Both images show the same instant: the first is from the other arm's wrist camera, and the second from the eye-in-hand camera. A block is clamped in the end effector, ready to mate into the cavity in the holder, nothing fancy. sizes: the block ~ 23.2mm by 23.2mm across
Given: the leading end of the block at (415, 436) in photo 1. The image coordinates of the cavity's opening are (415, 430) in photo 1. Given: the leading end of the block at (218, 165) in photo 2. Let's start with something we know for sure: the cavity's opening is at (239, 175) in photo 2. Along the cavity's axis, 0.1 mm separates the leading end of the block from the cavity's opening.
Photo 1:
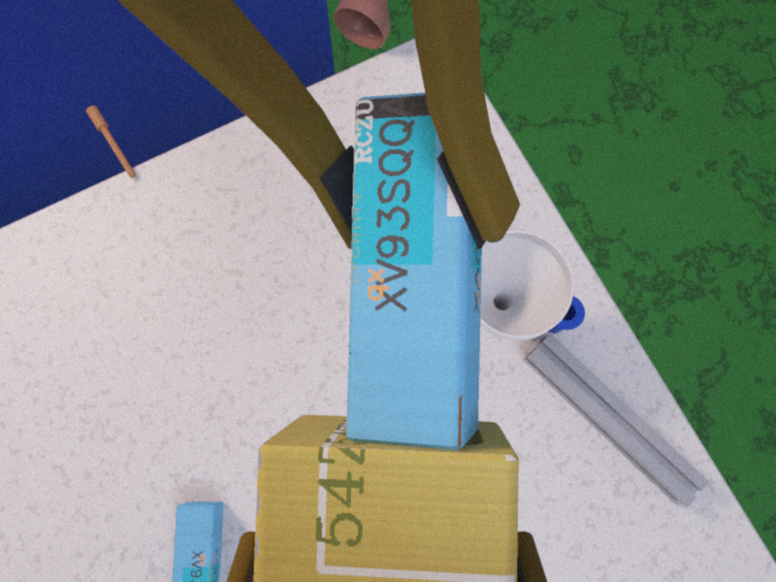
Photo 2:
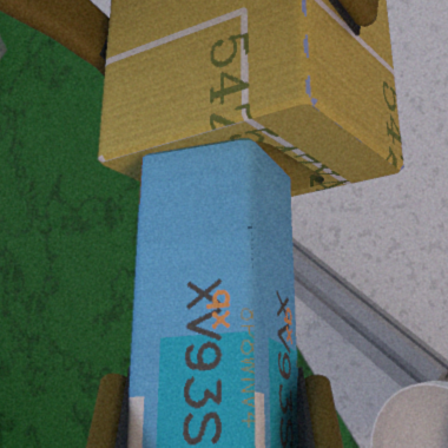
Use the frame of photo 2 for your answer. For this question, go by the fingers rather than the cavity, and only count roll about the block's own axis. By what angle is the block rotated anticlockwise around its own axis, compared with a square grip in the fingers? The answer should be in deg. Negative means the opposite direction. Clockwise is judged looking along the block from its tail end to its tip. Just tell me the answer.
+23.8

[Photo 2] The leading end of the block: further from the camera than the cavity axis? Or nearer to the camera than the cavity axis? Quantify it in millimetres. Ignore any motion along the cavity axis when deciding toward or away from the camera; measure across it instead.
Nearer, 6 mm

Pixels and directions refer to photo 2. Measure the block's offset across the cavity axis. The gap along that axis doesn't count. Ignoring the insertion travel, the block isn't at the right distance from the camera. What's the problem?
It's too close to the camera.

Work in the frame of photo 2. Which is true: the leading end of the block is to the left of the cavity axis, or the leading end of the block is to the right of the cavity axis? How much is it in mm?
Left, 4 mm

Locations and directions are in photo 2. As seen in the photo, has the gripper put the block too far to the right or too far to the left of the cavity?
It has put it too far to the left.

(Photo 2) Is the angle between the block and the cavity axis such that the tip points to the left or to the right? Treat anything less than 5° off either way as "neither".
neither

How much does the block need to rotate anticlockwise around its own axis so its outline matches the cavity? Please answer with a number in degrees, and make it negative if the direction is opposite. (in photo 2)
+11.7

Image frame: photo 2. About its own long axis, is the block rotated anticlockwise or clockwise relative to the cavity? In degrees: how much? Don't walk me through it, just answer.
Clockwise, 11.7°

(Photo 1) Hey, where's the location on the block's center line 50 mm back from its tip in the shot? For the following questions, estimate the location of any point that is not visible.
(421, 194)

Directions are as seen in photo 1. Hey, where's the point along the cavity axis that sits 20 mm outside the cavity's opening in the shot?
(418, 338)

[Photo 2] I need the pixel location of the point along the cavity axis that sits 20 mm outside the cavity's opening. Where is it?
(239, 274)

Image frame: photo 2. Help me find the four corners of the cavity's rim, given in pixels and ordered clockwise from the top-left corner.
(142, 169), (260, 137), (332, 182), (222, 207)

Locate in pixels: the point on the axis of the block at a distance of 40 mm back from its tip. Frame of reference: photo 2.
(216, 381)

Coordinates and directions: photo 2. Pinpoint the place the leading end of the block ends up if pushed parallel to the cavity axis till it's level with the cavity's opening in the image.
(218, 165)

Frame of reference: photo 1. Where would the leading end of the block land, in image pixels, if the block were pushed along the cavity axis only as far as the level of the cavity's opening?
(415, 436)

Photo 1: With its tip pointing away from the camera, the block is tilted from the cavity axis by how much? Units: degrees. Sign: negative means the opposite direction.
0.0
